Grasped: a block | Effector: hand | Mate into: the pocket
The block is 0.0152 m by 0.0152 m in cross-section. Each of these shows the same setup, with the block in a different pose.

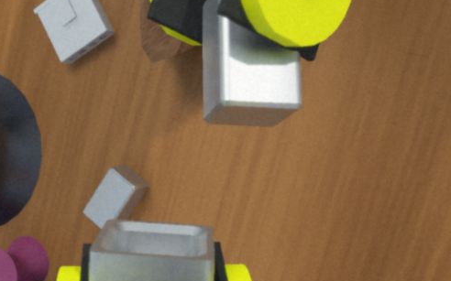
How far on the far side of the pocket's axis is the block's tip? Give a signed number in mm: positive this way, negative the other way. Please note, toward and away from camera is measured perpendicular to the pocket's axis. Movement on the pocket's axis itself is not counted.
6.0
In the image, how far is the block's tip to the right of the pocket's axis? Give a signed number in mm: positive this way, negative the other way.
16.5
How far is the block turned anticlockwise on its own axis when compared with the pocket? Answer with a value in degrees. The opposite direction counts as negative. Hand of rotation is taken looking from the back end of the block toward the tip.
13
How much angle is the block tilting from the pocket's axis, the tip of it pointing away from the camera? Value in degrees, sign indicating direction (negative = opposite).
-21
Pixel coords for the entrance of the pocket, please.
(155, 237)

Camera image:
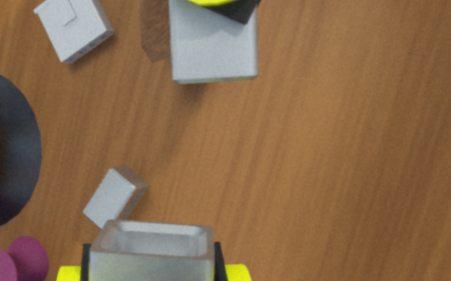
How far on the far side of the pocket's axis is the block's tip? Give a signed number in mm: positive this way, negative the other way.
5.0
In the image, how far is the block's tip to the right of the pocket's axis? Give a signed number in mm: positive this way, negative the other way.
9.6
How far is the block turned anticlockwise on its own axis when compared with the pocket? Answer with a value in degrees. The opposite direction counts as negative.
0
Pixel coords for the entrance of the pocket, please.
(155, 237)

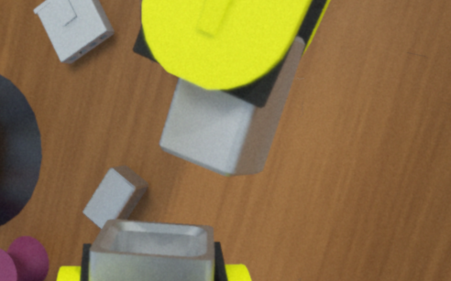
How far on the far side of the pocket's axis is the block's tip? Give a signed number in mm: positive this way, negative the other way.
-1.3
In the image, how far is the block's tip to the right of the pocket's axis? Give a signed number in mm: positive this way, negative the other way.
9.3
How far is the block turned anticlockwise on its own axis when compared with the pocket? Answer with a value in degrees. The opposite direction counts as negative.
-28
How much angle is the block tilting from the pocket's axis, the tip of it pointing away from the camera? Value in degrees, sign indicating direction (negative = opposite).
1
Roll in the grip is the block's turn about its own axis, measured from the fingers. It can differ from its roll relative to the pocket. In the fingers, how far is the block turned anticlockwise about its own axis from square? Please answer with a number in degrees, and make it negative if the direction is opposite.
-13
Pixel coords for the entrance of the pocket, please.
(155, 237)

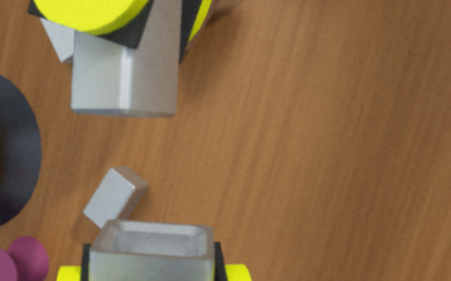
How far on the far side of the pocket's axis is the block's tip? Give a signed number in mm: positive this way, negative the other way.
4.8
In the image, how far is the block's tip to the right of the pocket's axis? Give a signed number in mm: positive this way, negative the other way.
-7.0
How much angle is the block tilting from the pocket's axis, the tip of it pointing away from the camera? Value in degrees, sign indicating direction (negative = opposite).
-8
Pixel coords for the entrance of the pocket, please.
(155, 237)

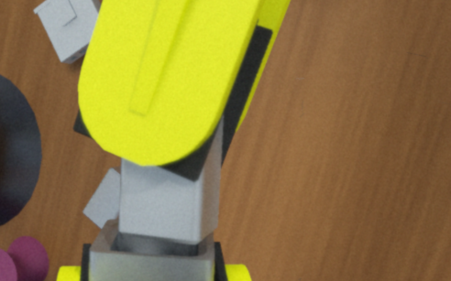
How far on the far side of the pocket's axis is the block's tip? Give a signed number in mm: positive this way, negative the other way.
-2.1
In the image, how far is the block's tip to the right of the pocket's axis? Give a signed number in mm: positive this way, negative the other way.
2.5
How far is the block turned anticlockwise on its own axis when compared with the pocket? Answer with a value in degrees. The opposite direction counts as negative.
-14
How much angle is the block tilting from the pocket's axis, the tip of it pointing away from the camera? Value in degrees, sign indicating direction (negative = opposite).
-4
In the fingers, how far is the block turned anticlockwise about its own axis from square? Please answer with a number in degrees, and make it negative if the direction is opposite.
0
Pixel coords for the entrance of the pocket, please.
(155, 237)

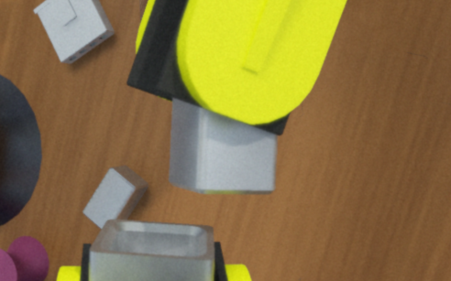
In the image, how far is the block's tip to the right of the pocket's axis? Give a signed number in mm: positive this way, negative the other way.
11.3
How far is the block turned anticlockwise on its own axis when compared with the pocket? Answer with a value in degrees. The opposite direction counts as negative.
25
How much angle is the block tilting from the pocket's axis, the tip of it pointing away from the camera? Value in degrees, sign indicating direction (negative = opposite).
-7
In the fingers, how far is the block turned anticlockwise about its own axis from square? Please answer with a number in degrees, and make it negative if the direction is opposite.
2
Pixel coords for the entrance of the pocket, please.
(155, 237)

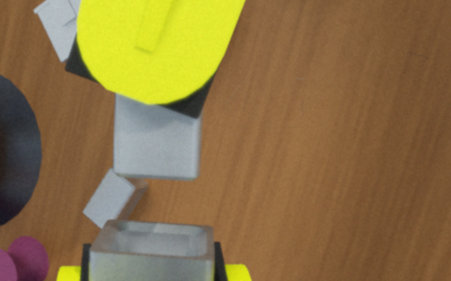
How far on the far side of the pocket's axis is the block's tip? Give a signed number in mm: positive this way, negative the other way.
0.0
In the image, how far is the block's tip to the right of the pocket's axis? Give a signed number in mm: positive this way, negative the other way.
0.0
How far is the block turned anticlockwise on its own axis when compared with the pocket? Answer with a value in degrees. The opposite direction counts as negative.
0
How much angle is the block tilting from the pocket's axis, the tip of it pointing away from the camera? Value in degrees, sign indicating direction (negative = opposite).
0
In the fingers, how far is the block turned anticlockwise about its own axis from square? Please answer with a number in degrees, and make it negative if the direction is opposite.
0
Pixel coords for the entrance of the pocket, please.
(155, 237)

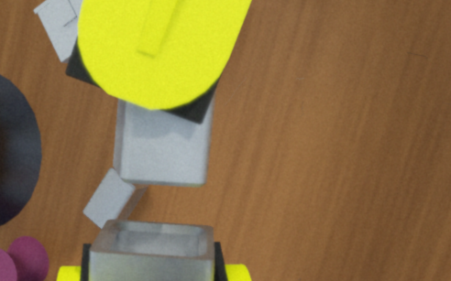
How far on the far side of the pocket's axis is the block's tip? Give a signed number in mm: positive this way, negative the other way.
-1.9
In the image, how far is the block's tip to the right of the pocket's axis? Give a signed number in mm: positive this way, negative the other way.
-0.2
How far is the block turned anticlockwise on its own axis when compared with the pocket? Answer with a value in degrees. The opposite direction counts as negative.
14
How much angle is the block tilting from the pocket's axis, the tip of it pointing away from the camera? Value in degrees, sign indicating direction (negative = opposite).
-2
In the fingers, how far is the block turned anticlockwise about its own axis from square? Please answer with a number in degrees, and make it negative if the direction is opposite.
14
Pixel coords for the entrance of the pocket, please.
(155, 237)
